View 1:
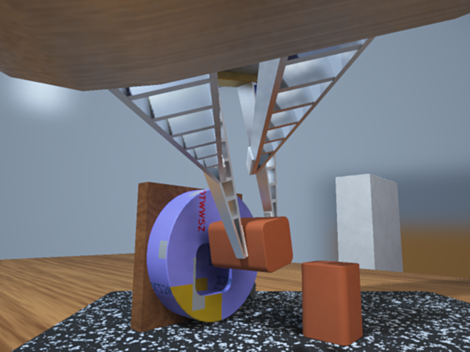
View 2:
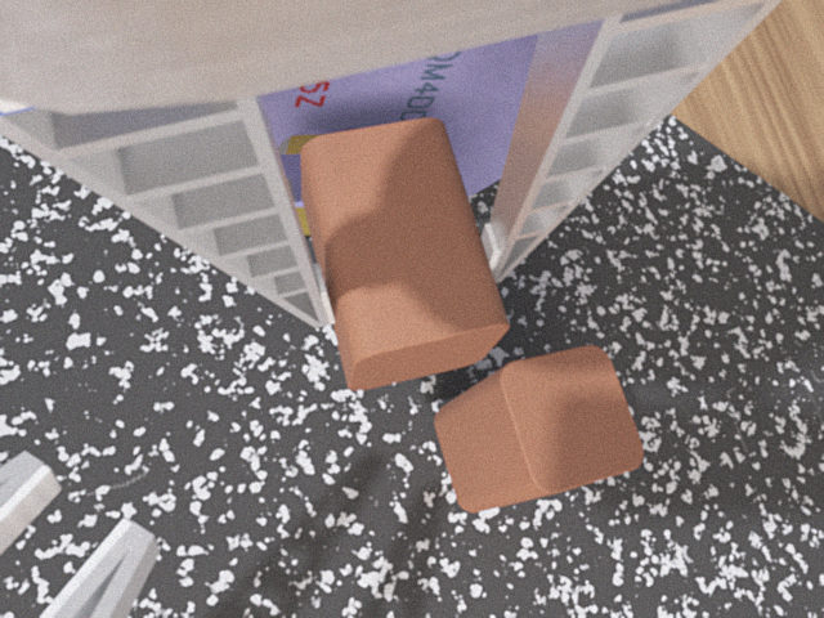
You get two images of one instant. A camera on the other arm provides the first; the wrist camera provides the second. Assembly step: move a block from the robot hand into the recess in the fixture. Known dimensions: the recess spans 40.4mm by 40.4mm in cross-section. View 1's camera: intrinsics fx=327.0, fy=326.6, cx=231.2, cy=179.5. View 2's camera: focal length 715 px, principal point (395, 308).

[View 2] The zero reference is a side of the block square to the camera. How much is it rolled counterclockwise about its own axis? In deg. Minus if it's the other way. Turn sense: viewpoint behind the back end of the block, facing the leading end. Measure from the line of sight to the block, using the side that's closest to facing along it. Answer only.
-12.0
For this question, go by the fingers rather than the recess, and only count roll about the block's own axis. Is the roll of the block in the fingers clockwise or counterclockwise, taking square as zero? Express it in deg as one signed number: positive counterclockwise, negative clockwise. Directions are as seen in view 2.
-6.3
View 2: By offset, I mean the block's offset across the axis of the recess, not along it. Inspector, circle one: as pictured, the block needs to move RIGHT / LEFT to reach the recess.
Left
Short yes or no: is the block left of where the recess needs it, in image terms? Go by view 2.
No
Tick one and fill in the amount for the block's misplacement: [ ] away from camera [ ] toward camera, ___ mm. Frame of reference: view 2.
Toward camera, 20.5 mm
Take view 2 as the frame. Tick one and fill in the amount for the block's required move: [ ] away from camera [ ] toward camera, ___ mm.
Away from camera, 20.5 mm
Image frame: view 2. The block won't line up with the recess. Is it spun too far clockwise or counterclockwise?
It's spun 10.9° too far counterclockwise.
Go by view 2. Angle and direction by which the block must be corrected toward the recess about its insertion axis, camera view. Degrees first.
10.9° clockwise
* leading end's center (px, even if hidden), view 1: (224, 241)
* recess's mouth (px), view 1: (214, 268)
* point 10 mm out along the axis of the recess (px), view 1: (223, 269)
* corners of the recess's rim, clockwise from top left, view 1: (196, 243), (231, 242), (231, 290), (194, 297)
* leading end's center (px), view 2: (369, 164)
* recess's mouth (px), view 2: (343, 169)
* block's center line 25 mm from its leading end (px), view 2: (395, 256)
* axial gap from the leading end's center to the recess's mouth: 11.4 mm
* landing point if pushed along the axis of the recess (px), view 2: (360, 124)
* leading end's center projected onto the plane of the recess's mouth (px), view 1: (214, 241)
